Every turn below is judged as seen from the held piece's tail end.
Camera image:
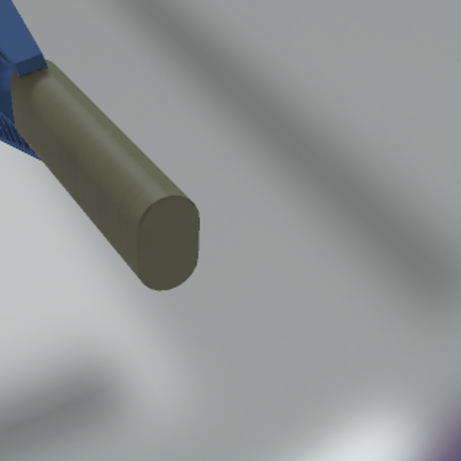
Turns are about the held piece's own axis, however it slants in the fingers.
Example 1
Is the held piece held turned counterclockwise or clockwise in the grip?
Counterclockwise
